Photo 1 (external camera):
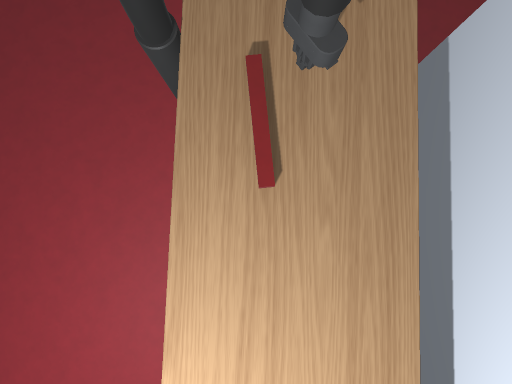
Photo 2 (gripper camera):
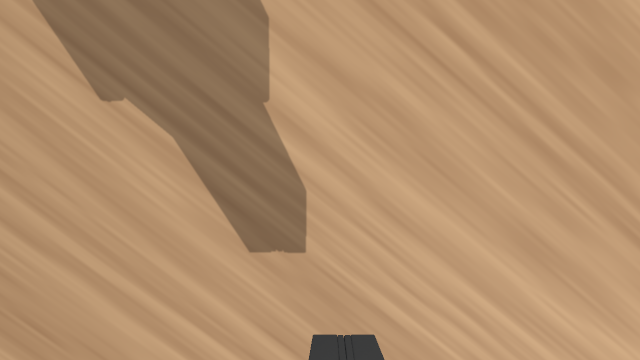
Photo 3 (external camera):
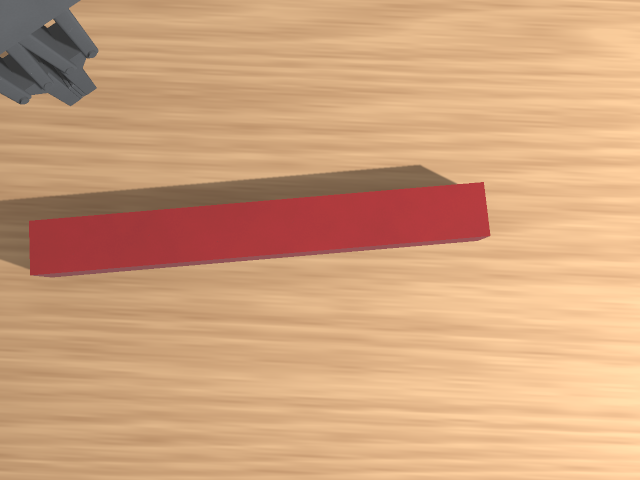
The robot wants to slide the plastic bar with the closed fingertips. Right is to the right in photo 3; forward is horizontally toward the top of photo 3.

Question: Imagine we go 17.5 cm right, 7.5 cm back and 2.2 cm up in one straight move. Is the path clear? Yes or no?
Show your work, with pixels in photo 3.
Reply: Path of the gripper's tip: [73, 83] to [365, 196]
Height above the table: 2.5 cm to 4.7 cm
Nothing is in the way.
Answer: Yes
